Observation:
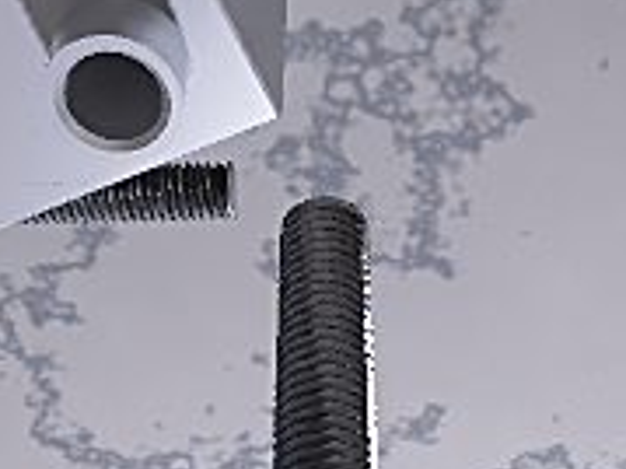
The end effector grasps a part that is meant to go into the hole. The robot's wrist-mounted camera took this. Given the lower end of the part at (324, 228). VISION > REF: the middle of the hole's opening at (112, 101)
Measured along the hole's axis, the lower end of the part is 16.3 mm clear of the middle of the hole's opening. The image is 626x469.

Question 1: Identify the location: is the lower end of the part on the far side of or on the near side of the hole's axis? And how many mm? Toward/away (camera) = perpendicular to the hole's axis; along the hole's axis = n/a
4.8 mm to the far side
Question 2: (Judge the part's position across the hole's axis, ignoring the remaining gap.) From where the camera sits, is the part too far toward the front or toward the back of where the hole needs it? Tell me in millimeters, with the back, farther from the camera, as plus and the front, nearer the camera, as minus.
+4.8 mm
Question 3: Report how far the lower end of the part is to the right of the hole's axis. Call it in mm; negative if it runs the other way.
29.9
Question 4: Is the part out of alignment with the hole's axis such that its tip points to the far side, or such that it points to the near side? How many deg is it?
5.3° to the near side
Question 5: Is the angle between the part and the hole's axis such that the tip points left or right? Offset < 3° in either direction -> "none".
none
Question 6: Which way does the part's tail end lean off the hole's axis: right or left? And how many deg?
0.6° right
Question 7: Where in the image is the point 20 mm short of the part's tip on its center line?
(324, 337)
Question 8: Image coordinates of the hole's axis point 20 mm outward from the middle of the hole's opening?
(94, 185)
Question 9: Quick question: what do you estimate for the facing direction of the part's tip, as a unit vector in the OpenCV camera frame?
[0.00, -0.78, 0.63]
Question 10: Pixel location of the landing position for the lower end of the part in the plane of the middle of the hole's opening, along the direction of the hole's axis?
(324, 160)
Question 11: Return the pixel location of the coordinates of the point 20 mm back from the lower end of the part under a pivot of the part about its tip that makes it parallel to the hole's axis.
(324, 326)
